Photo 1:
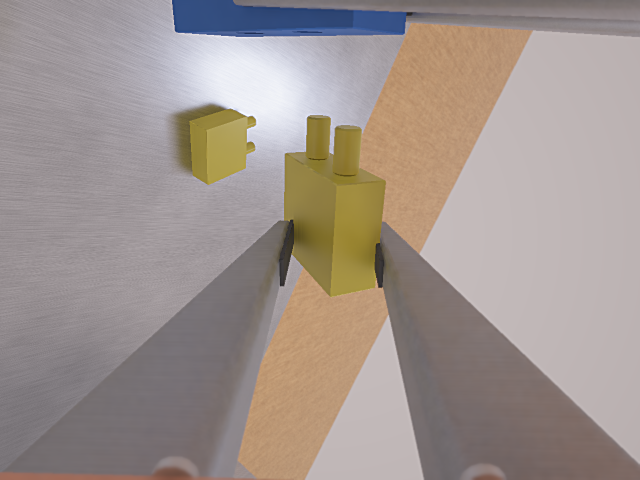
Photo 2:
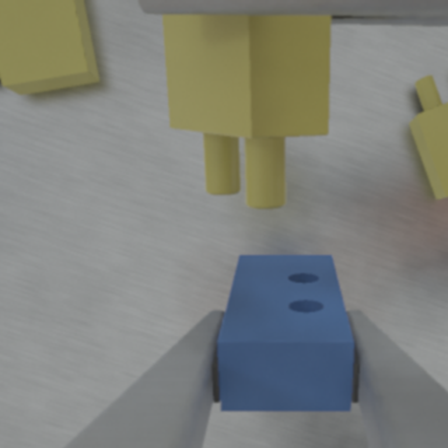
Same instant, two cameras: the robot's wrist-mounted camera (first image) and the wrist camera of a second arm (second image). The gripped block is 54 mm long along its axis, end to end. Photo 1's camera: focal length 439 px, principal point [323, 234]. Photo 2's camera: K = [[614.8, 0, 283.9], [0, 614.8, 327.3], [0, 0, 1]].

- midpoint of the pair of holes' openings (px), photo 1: [277, 32]
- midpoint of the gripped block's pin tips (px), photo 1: [332, 121]
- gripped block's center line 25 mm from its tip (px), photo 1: [329, 192]
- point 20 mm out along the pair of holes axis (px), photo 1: [278, 102]
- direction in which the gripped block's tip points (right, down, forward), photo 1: [0.04, -0.92, -0.39]
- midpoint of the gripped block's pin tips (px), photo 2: [243, 199]
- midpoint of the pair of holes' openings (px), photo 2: [304, 291]
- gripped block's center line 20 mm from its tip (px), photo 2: [240, 107]
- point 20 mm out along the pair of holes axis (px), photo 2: [305, 216]
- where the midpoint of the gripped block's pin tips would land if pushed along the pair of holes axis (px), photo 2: [246, 305]
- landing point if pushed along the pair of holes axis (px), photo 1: [335, 34]

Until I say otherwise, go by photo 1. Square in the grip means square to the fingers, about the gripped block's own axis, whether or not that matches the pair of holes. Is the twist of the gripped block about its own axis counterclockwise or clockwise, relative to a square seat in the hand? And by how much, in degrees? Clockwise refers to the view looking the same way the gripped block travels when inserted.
27° clockwise

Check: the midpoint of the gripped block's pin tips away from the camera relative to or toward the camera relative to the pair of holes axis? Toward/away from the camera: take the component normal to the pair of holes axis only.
away

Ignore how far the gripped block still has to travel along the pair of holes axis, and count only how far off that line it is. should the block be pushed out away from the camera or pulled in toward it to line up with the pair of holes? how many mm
pulled in toward the camera, 5.4 mm

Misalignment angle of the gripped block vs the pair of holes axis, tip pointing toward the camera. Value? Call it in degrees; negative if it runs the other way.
1

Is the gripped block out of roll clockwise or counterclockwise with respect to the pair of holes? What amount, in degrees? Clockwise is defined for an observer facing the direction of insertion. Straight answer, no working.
30° counterclockwise

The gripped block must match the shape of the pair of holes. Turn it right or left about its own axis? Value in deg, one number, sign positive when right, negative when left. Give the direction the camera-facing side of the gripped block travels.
30

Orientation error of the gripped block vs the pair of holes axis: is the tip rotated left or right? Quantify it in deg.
1° right
